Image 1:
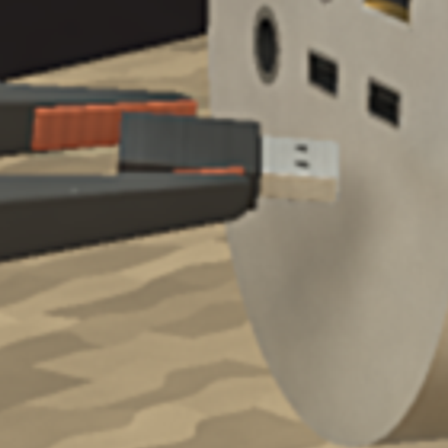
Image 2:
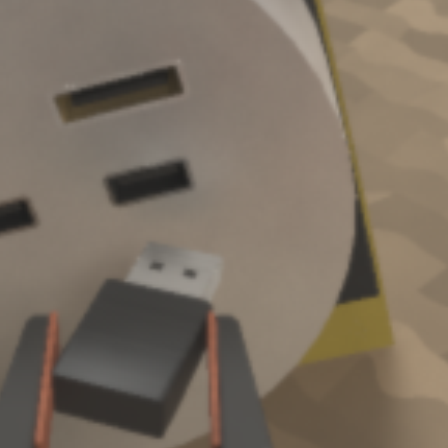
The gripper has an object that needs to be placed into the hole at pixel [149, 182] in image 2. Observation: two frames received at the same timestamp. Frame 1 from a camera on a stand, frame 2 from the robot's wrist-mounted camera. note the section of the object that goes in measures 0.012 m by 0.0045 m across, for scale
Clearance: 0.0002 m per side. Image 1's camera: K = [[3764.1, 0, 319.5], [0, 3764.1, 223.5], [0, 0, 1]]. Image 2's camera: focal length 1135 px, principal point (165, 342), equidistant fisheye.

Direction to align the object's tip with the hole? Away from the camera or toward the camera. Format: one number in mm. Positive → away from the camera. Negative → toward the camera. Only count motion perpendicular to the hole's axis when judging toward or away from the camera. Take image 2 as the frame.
-8

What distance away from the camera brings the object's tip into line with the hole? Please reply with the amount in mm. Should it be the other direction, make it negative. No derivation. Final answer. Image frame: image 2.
-8

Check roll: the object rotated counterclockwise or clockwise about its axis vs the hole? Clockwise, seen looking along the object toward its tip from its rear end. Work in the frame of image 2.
clockwise

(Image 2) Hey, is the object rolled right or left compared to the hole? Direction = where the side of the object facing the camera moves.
right

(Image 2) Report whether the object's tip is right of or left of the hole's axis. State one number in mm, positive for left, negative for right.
-6

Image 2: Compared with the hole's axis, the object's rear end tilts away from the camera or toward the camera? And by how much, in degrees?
1.4° away
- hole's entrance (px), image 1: (384, 103)
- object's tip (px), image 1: (337, 172)
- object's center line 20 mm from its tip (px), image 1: (206, 161)
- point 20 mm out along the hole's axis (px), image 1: (261, 109)
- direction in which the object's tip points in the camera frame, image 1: [1.00, 0.08, 0.06]
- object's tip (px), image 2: (185, 259)
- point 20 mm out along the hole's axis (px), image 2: (147, 260)
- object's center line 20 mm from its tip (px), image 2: (140, 342)
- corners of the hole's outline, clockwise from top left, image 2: (107, 179), (183, 160), (191, 186), (116, 204)
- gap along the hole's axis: 9 mm
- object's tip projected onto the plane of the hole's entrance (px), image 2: (184, 227)
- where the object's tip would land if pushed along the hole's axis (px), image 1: (390, 169)

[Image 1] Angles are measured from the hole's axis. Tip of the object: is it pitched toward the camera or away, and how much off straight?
Toward, 17.5°

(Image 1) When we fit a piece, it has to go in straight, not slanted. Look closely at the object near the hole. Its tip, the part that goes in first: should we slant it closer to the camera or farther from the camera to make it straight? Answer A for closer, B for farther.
B

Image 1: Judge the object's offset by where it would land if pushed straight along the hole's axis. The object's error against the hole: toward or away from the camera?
Toward

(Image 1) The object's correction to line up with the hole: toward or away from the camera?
Away
